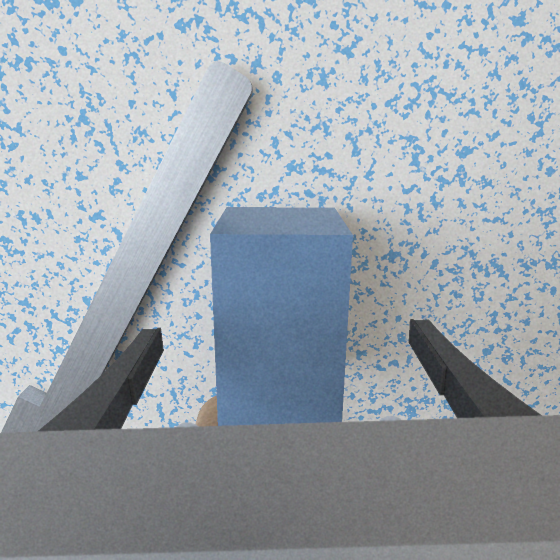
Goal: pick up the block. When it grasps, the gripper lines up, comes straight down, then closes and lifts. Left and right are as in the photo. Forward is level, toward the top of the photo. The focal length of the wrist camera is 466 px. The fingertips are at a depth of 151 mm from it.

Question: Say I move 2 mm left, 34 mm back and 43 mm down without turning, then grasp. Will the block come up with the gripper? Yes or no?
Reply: Yes
